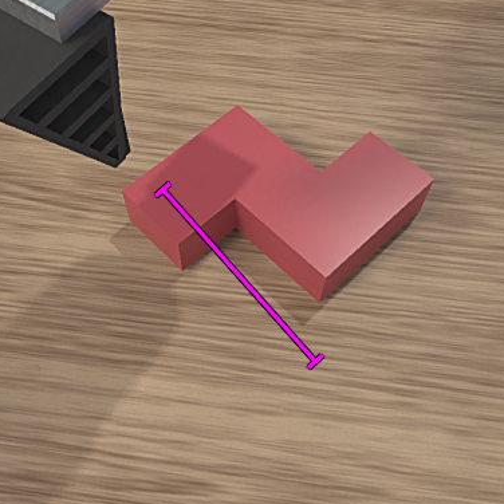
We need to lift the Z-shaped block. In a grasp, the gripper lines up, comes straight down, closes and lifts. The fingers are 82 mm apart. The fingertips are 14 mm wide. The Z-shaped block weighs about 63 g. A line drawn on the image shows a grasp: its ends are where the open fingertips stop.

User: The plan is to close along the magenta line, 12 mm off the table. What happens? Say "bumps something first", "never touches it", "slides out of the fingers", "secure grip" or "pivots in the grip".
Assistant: bumps something first
